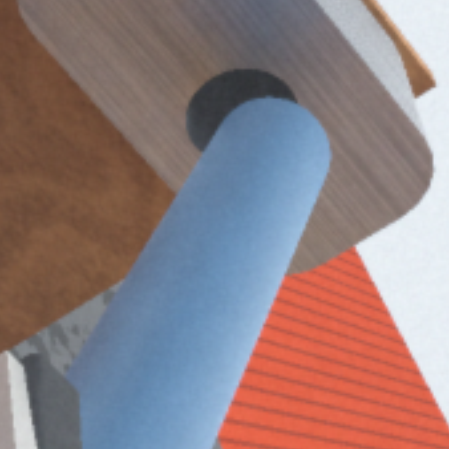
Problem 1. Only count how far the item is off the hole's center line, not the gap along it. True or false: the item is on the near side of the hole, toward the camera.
True
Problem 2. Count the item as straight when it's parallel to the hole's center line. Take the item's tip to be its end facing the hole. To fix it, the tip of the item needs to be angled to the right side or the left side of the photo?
It needs to be angled to the left side.
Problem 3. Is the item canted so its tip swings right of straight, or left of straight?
Right
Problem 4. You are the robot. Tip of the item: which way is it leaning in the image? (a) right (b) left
a
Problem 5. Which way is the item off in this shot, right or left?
It's off to the right.
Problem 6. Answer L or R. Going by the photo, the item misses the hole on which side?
R
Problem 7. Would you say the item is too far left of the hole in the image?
No
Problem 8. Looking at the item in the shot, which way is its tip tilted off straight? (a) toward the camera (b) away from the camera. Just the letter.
b
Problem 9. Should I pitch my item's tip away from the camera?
No.
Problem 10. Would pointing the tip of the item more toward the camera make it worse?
No
